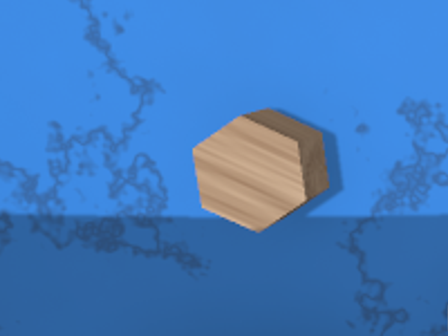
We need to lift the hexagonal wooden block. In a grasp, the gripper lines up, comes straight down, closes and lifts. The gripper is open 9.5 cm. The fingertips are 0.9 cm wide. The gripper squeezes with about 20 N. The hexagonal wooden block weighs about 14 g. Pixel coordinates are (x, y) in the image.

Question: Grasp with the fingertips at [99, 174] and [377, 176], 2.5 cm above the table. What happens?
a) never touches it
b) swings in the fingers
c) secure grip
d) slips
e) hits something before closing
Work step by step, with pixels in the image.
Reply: Way in: clear.
Between the pads: nothing. They close 0.6 cm short of it.
Answer: a
